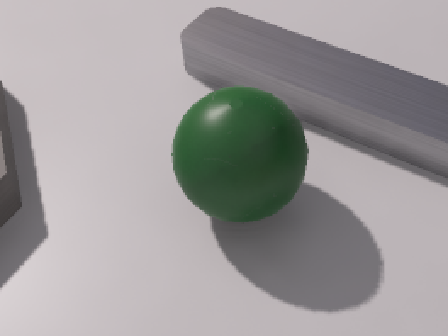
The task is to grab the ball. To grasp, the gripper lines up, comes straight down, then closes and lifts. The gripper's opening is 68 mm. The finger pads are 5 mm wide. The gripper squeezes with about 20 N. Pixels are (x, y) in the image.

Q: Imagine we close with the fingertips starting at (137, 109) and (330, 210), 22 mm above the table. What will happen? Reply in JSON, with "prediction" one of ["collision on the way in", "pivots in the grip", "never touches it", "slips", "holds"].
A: {"prediction": "holds"}
